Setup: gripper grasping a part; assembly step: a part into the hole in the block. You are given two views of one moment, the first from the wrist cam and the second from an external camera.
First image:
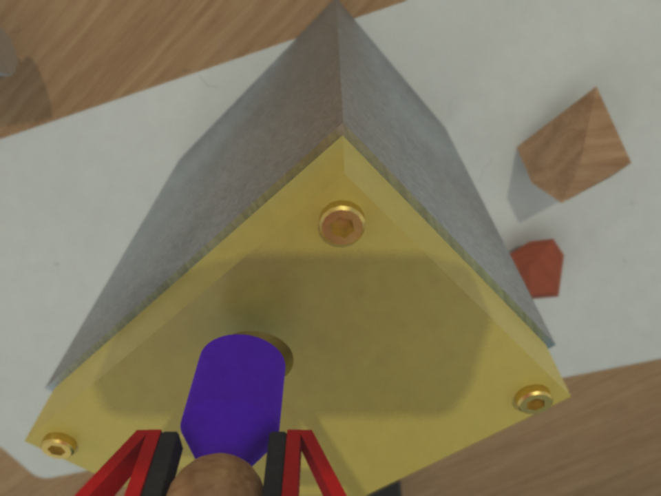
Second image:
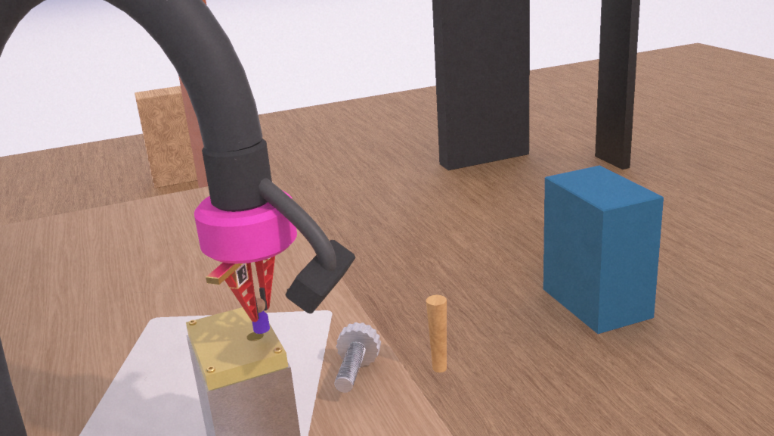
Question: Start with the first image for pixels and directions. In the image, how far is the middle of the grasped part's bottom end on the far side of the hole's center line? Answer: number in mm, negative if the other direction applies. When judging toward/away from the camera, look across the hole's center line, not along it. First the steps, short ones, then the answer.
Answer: The first image: leading end at (242, 362), hole at (254, 359)
The second image: leading end at (261, 329), hole at (255, 336)
Let g be the gap along the axis, d the offset away from the first image's camera, and s the offset to the right in the first image
s ≈ -1.9 mm
In the first image it looks 0.8 mm out along the axis: 0.75 g + 0.67 d + 0.01 s = 0.8
In the second image it looks 6.4 mm across the axis (right is positive): -0.7 d - 0.72 s = 6.4
Solving: g = 7.5 mm, d = -7.2 mm
Answer: -7.2
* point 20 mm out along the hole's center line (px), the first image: (238, 457)
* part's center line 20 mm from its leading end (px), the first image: (221, 478)
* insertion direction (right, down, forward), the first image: [0.00, -0.57, 0.82]
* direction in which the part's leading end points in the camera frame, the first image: [0.00, -0.57, 0.82]
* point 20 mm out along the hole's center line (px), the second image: (251, 316)
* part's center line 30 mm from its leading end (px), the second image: (256, 299)
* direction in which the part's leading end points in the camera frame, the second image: [0.07, 0.91, 0.40]
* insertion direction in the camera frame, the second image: [0.07, 0.91, 0.40]
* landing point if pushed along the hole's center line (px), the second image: (262, 337)
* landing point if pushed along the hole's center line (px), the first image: (249, 330)
